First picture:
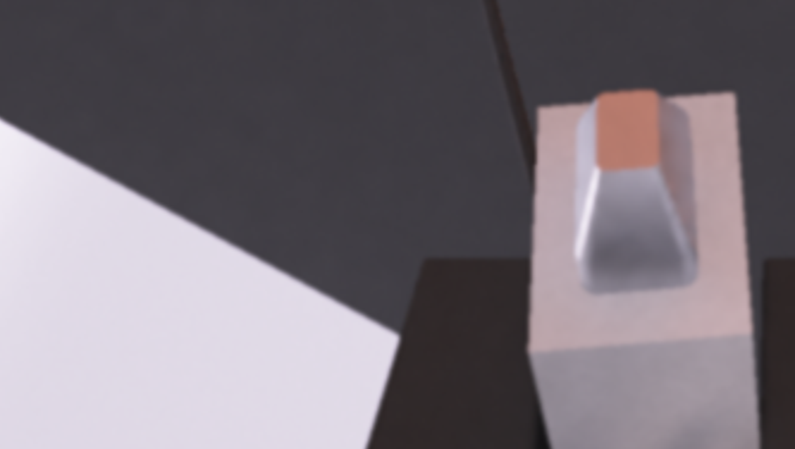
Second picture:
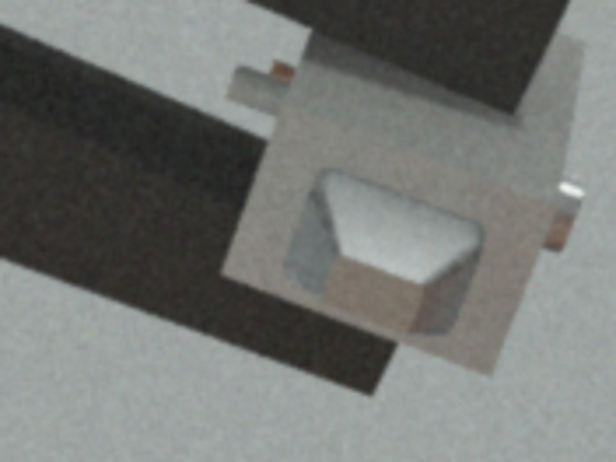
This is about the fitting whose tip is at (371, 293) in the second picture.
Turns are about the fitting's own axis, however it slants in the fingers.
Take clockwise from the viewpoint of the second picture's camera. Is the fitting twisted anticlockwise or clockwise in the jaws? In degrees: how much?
5 degrees anticlockwise
